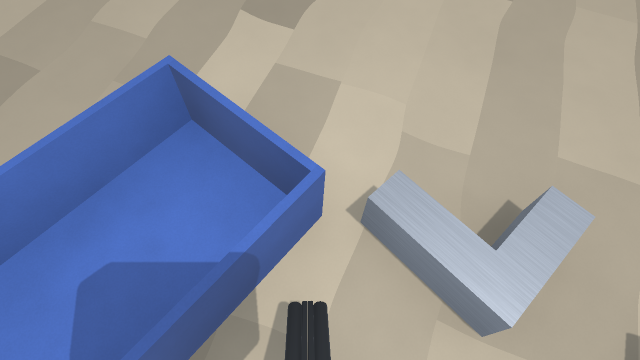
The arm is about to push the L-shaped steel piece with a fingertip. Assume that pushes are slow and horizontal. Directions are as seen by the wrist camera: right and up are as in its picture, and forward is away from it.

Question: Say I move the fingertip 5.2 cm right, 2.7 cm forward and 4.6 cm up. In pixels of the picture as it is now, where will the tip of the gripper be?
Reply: [419, 198]

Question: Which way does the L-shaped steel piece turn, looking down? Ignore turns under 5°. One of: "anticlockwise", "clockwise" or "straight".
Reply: clockwise

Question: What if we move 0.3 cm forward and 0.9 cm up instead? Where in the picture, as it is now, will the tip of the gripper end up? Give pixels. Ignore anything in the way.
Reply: [308, 292]

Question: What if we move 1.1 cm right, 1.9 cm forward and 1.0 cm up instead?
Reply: [333, 278]
